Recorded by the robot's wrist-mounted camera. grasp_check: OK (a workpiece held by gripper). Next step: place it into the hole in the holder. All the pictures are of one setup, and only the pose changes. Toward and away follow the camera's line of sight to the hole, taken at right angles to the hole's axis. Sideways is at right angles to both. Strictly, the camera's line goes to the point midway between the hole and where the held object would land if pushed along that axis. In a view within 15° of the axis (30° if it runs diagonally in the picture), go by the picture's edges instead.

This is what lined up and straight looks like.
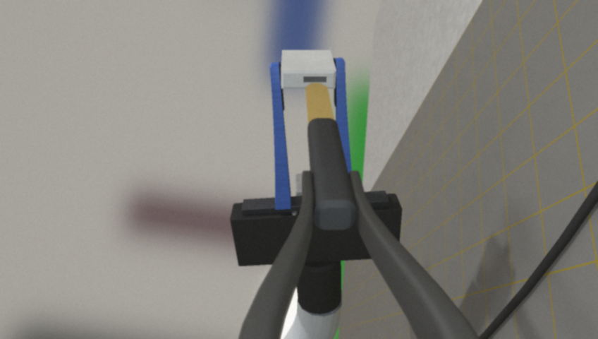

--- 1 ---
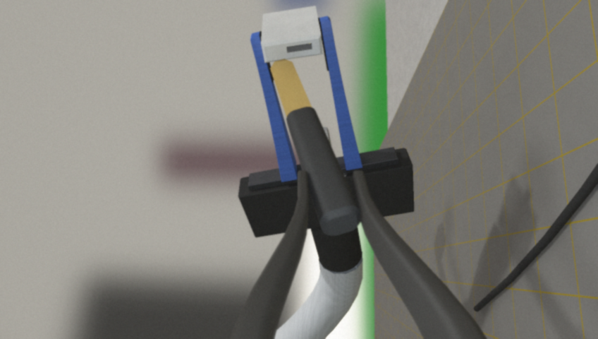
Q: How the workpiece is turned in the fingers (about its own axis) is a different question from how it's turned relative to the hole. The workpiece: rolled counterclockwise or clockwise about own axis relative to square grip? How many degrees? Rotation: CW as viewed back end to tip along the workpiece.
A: 12° counterclockwise
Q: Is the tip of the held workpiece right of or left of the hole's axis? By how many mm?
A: 12.4 mm left
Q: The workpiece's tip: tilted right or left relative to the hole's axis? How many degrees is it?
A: 10° left

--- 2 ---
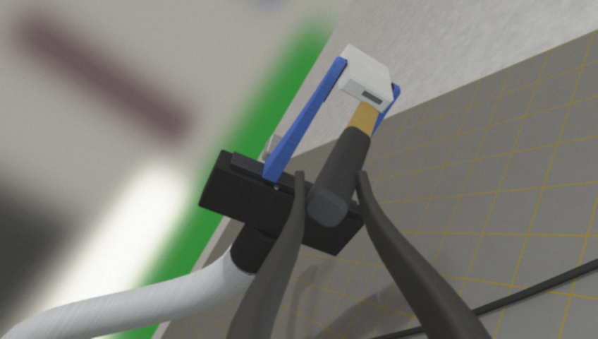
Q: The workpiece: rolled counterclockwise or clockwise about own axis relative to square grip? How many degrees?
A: 29° clockwise
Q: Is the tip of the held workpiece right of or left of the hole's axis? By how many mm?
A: 1.7 mm left
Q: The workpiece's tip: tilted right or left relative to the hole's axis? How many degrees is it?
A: 8° right

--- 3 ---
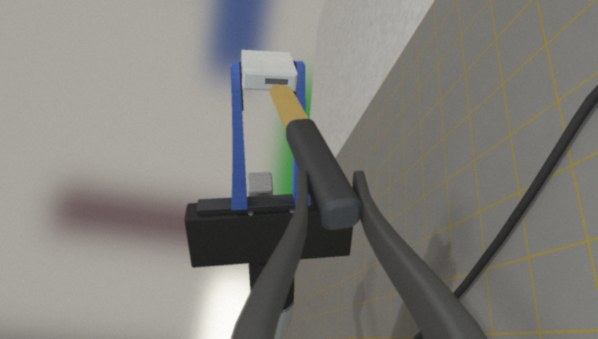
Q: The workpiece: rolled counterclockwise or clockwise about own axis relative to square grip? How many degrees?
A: 0°
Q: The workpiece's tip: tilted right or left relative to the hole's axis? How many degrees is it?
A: 5° left

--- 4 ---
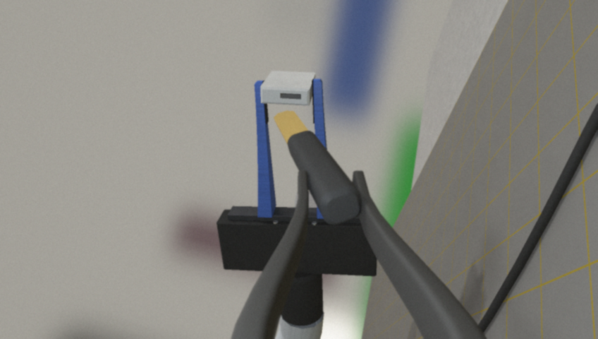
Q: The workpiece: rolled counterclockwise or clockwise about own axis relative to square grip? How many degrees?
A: 15° counterclockwise
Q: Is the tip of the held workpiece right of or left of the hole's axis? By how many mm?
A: 0.3 mm left
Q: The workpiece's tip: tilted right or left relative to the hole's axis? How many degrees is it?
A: 15° left

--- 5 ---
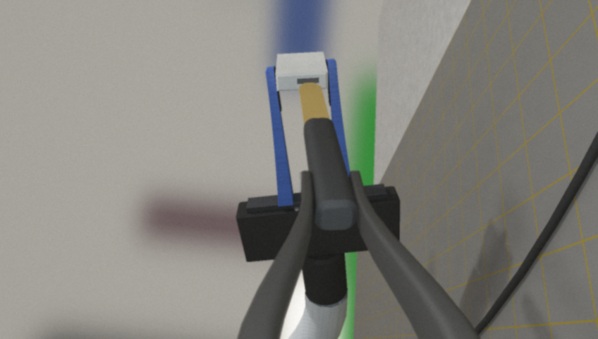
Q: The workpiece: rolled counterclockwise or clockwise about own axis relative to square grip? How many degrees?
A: 0°
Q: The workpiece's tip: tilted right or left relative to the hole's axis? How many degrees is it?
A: 2° left

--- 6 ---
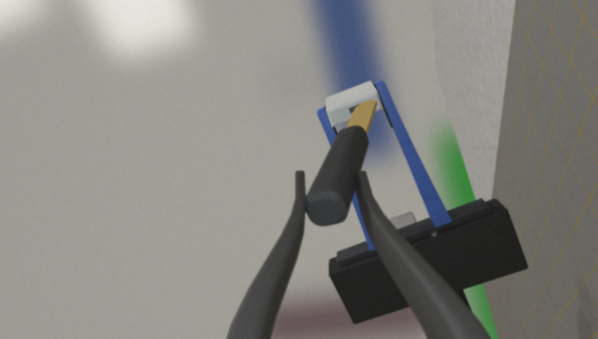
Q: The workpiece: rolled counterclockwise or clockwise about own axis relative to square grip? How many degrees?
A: 24° counterclockwise
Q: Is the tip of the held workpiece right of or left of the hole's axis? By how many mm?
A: 3.8 mm right
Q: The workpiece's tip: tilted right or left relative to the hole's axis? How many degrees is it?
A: 12° right

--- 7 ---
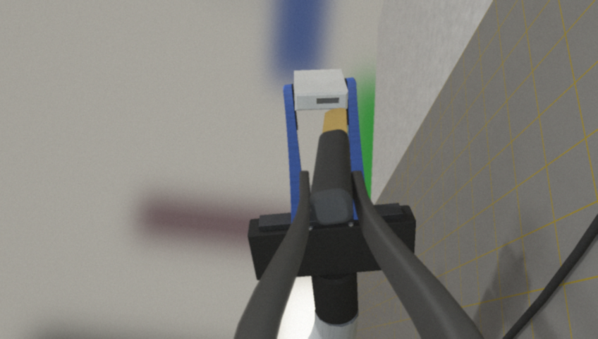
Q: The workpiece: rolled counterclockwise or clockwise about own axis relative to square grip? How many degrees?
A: 13° counterclockwise
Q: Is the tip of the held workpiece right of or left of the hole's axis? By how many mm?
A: 4.1 mm right
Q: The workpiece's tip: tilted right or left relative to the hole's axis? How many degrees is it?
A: 4° right
